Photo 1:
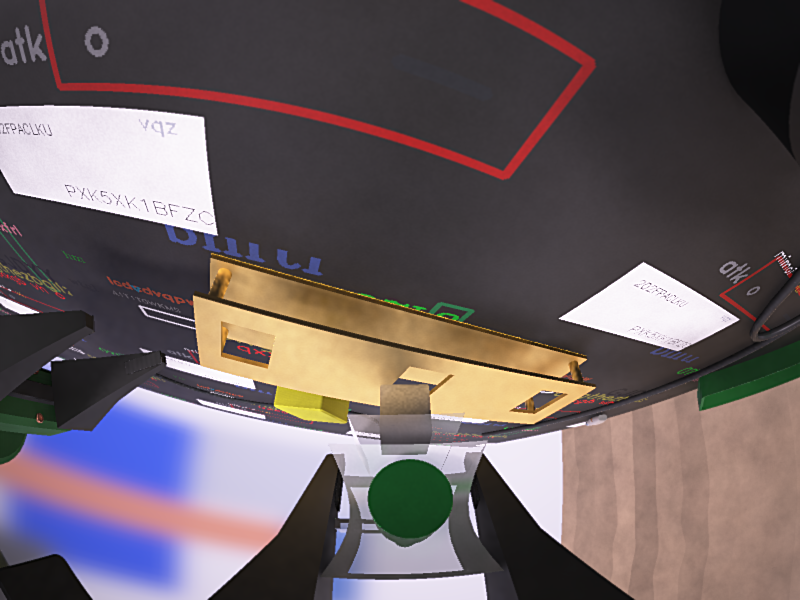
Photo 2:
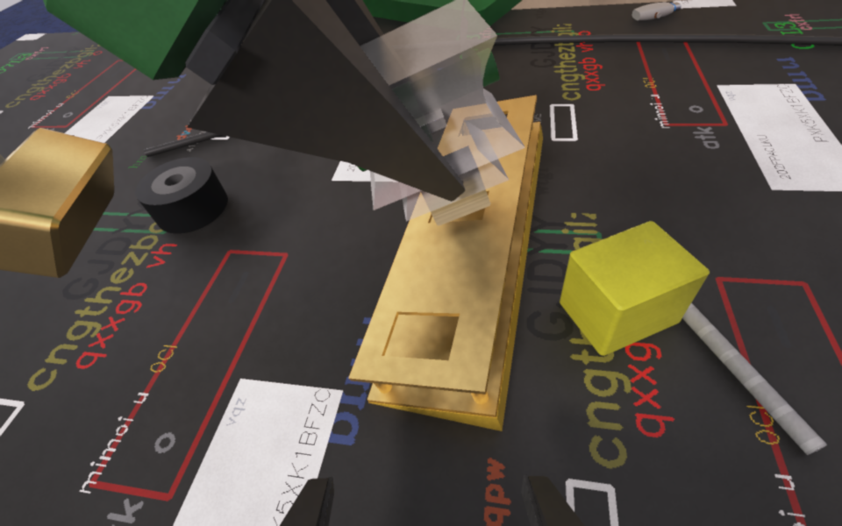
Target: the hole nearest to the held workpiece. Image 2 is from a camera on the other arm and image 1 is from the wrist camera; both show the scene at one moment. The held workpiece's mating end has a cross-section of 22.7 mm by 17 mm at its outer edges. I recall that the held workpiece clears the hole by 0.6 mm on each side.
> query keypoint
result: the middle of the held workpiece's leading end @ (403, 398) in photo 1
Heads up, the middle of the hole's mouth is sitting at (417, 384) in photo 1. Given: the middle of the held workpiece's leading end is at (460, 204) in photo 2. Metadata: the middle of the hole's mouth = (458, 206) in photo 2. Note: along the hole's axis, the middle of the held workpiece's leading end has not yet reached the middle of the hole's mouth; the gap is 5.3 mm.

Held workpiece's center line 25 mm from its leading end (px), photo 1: (405, 461)
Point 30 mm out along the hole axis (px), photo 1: (421, 461)
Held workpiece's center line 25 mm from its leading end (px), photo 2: (439, 155)
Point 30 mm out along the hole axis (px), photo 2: (439, 147)
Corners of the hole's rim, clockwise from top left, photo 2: (437, 195), (489, 190), (482, 219), (427, 223)
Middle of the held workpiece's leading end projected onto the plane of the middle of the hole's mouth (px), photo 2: (463, 213)
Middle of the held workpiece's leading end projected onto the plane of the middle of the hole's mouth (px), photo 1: (403, 386)
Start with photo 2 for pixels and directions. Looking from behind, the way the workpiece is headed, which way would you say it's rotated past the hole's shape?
Counterclockwise.
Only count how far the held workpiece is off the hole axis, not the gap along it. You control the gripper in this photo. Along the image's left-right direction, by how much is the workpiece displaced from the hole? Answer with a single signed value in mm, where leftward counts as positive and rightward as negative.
-1 mm
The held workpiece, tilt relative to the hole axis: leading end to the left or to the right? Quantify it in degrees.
Right, 3 degrees
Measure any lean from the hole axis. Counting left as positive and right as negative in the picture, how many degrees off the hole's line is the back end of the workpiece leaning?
3°
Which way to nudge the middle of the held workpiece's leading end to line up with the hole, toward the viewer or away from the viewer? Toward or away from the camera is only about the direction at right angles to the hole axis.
Away
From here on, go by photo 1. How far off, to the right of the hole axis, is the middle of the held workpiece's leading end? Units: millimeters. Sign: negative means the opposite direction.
-5
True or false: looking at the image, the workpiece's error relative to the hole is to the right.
False
